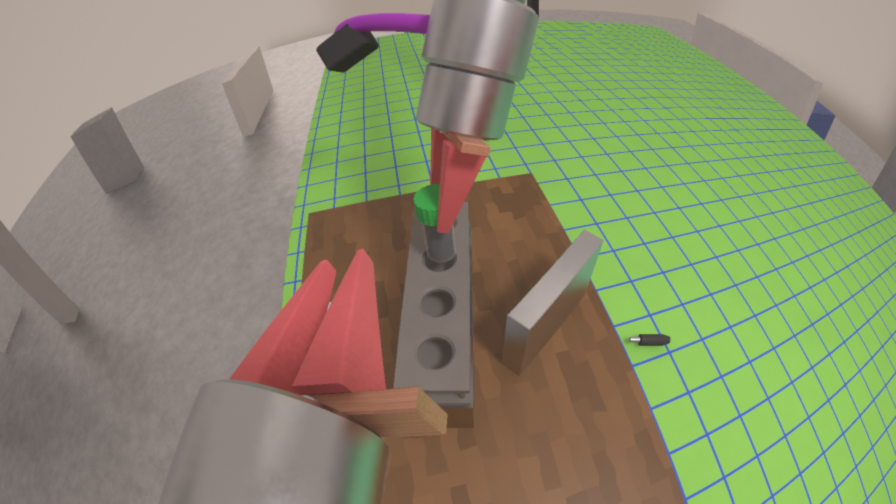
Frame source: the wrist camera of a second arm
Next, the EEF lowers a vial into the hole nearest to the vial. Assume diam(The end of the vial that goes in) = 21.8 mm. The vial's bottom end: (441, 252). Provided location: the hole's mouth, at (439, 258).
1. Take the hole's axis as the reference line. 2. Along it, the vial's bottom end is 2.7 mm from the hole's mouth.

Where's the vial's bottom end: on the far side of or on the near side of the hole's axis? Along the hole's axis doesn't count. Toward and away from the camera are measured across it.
Far side
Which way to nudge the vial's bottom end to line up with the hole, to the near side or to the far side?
Near side
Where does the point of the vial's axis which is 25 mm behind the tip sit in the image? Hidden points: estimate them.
(438, 229)
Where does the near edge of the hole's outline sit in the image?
(440, 269)
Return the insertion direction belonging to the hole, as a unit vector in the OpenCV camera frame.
[0.07, 0.65, 0.75]
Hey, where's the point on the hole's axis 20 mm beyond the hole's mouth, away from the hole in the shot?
(436, 240)
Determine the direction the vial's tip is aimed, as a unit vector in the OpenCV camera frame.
[0.07, 0.66, 0.74]
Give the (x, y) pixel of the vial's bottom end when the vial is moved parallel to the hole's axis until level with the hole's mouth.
(441, 255)
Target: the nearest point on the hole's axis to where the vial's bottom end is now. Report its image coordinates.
(439, 255)
